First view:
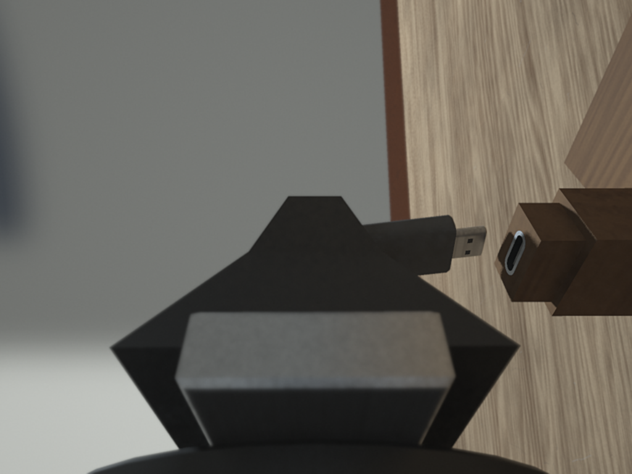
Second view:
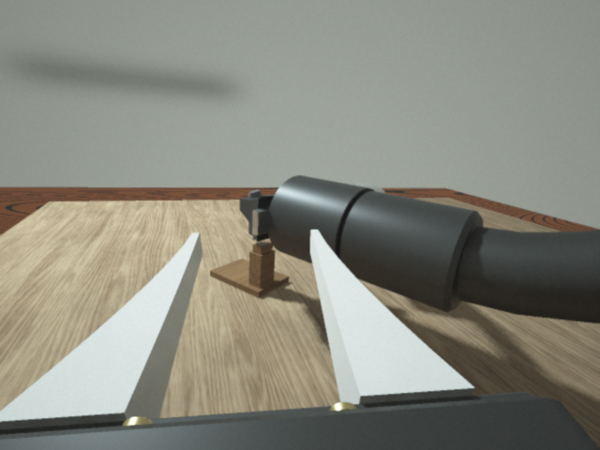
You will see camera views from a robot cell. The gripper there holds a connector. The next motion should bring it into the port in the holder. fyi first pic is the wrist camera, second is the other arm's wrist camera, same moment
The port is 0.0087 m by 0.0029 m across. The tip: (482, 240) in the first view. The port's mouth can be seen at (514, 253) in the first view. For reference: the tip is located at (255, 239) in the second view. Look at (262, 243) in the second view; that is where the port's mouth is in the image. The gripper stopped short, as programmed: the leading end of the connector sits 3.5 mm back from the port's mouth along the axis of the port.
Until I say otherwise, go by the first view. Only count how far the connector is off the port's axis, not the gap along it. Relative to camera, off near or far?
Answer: Far

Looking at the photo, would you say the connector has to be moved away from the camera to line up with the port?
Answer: No

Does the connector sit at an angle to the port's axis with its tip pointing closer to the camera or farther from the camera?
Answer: closer

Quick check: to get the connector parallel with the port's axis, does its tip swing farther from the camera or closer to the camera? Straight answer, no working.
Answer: farther

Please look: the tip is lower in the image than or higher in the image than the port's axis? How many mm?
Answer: 2.6 mm higher

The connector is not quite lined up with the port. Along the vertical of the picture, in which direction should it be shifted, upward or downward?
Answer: Downward

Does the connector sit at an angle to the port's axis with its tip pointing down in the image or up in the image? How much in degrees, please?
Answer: 6.2° up

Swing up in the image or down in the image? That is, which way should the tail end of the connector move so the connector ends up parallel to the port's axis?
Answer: up
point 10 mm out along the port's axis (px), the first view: (464, 253)
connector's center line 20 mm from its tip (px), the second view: (255, 219)
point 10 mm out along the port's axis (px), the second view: (263, 233)
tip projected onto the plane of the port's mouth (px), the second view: (255, 242)
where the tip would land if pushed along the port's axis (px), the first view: (499, 240)

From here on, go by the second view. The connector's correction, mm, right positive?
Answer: 7.0 mm

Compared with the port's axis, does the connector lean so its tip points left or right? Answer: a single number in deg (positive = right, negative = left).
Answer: 2.9

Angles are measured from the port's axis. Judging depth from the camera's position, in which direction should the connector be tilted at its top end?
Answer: Away from the camera's position

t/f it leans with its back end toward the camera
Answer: true
